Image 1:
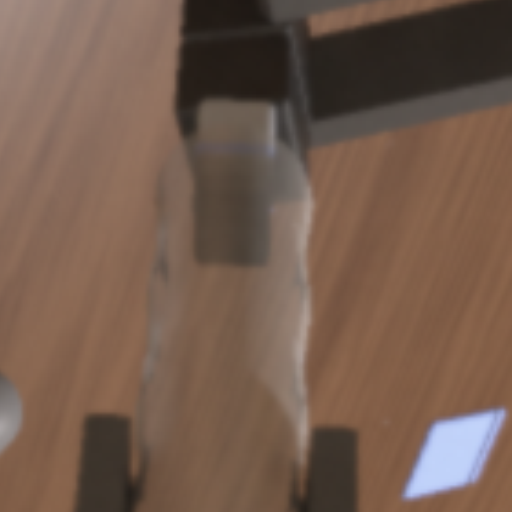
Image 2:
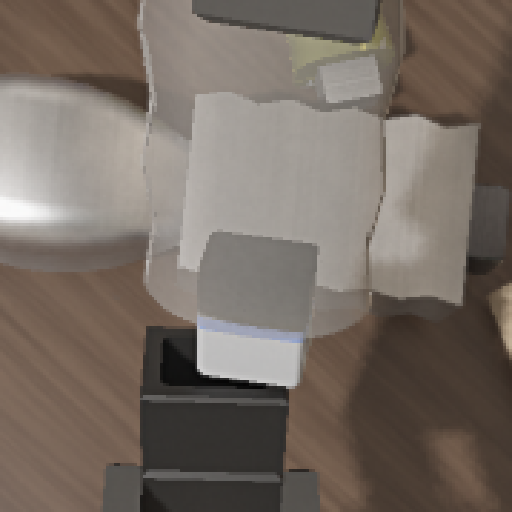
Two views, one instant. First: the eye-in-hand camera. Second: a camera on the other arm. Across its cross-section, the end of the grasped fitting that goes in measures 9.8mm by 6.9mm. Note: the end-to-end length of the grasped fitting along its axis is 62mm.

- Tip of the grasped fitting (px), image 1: (236, 138)
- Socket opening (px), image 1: (242, 159)
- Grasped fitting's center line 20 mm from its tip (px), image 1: (227, 306)
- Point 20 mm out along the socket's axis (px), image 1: (234, 326)
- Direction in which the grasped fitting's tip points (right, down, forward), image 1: [0.02, -0.84, 0.54]
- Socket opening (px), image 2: (215, 361)
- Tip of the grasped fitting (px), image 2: (253, 358)
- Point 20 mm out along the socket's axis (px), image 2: (220, 177)
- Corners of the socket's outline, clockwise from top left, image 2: (162, 335), (269, 339), (270, 389), (159, 385)
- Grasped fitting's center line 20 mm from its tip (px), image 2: (263, 173)
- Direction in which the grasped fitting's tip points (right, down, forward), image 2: [-0.06, 0.69, 0.73]
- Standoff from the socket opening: 0.6 mm
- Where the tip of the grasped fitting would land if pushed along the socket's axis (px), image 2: (253, 363)
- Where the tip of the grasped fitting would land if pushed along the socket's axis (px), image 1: (237, 133)
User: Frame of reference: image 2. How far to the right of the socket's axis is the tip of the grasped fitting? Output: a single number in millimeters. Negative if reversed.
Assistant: 3.6
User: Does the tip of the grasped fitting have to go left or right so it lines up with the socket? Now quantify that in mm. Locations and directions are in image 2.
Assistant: Left, 3.6 mm
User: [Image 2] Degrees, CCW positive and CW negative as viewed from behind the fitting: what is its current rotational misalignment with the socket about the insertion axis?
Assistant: -10°
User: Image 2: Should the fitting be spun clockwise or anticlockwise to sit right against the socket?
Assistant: anticlockwise
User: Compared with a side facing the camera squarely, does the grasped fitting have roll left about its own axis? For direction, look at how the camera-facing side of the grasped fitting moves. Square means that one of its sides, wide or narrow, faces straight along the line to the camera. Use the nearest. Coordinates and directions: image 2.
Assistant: Yes
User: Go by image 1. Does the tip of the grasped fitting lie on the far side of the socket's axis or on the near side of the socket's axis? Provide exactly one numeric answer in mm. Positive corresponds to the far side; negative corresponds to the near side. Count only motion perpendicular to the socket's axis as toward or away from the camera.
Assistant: -3.5
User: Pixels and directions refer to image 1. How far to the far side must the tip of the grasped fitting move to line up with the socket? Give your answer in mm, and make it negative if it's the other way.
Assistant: 3.5
